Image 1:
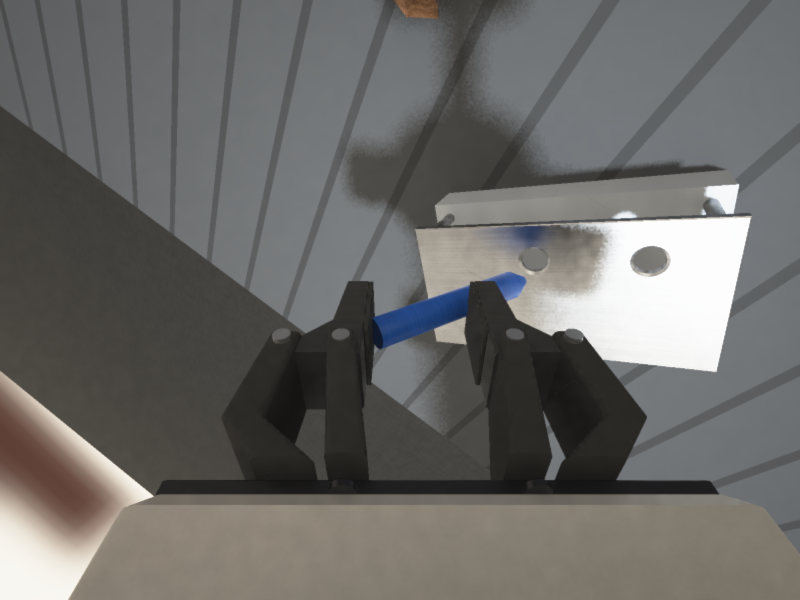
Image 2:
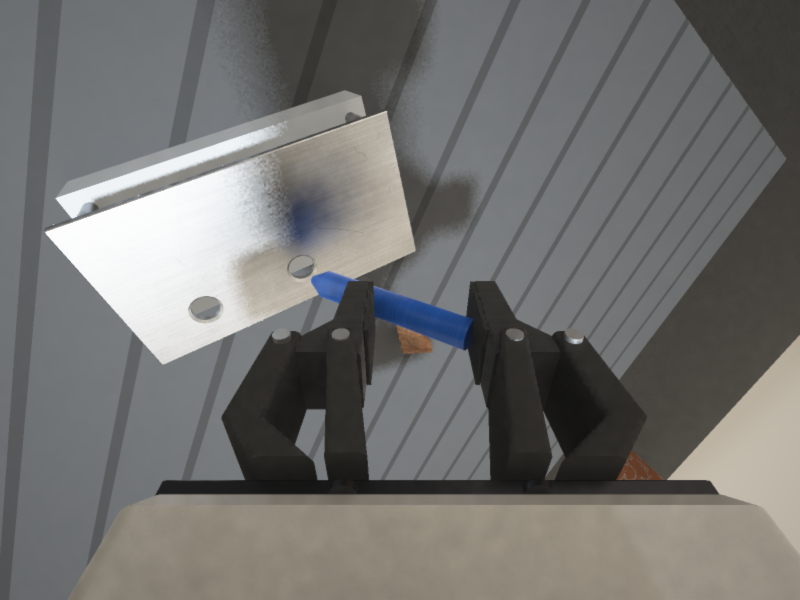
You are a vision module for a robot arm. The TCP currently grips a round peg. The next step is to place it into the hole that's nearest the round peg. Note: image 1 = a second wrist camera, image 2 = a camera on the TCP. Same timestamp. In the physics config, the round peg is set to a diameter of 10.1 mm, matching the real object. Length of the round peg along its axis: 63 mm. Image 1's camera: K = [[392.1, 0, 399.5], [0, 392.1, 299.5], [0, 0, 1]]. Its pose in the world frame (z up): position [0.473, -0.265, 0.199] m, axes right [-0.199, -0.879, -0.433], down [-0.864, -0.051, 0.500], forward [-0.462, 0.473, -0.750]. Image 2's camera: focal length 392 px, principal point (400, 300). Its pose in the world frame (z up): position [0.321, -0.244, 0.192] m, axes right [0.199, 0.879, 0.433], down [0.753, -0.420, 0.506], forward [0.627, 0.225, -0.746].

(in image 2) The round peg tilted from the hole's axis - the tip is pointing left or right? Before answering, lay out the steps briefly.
Tip at (314, 279)
50 mm back along its center line: (432, 321)
If it were straight, that would be at (361, 362)
The difference has a component of 85.9 px right
At about 3.28 px/mm, that's 85.9 / 3.28 = 26.2 mm
Its rear end leans asin(26.2 / 50) = 32° that way, so its tip points left
Final answer: left
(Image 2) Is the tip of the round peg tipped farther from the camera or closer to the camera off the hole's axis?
closer
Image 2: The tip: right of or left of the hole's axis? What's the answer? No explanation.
right
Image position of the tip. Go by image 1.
(523, 280)
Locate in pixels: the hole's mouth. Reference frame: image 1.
(533, 261)
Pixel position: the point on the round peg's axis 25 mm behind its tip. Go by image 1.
(471, 299)
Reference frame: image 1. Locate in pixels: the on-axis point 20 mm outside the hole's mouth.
(524, 284)
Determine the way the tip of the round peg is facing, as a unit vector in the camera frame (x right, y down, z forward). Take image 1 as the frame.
[0.86, -0.28, 0.43]
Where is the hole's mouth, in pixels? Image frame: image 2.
(302, 268)
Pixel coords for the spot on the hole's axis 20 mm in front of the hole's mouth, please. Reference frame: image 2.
(315, 292)
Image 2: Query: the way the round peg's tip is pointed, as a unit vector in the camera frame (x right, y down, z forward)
[-0.86, -0.29, 0.42]
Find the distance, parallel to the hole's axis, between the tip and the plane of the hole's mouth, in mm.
13.8 mm
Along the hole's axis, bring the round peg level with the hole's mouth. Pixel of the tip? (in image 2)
(304, 263)
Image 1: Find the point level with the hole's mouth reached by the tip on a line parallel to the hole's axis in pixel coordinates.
(529, 264)
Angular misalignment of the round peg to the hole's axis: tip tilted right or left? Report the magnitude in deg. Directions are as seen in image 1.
33° right
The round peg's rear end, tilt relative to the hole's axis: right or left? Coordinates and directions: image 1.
left
